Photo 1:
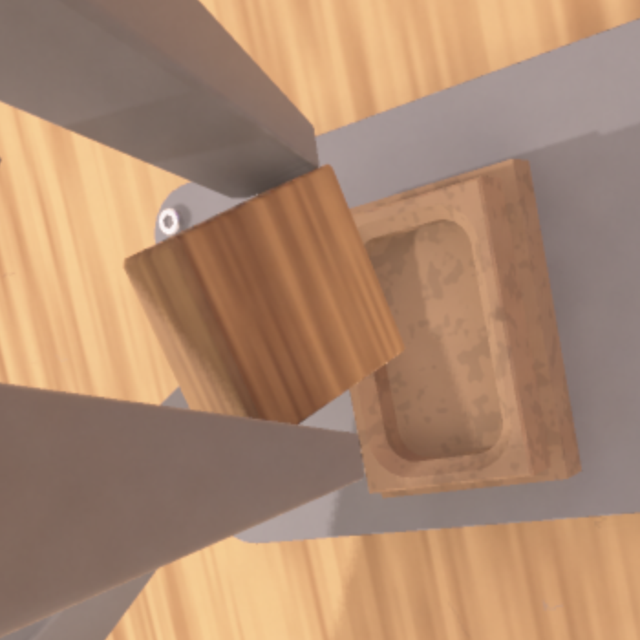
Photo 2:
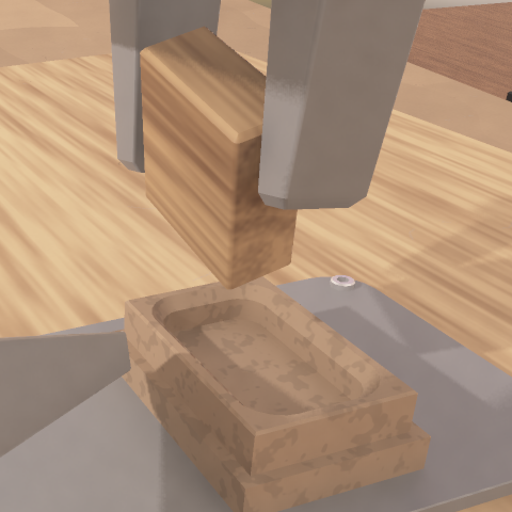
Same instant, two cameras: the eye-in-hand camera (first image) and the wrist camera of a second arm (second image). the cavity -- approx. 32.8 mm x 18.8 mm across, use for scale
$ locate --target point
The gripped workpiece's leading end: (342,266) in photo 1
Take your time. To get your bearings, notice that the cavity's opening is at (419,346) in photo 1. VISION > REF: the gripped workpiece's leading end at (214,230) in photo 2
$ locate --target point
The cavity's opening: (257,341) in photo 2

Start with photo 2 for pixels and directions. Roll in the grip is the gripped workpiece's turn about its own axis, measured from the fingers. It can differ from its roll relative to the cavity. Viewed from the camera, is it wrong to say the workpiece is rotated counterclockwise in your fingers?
Yes
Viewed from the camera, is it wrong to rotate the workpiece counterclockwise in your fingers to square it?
No
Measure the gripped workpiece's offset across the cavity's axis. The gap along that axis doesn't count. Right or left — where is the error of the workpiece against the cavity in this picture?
Left
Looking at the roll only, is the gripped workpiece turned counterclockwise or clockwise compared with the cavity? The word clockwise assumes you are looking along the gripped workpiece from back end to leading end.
Counterclockwise
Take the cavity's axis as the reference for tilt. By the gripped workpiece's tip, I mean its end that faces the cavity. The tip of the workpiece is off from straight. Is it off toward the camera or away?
away
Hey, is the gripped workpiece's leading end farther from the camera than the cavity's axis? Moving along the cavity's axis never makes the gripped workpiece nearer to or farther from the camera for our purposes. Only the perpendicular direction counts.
Yes
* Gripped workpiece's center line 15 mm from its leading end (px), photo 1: (267,310)
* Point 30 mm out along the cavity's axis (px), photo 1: (301,371)
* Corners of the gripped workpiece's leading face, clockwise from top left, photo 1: (281,190), (332,168), (403,343), (351,355)
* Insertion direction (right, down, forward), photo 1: [0.58, -0.21, 0.78]
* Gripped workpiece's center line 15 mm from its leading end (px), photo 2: (217,155)
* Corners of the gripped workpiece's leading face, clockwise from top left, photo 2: (151,199), (201,178), (284,265), (229,289)
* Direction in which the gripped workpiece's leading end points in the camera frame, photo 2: [0.12, 0.67, 0.74]
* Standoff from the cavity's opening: 13.8 mm
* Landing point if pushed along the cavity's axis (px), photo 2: (208,307)
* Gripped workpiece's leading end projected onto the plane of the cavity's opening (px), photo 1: (394,262)
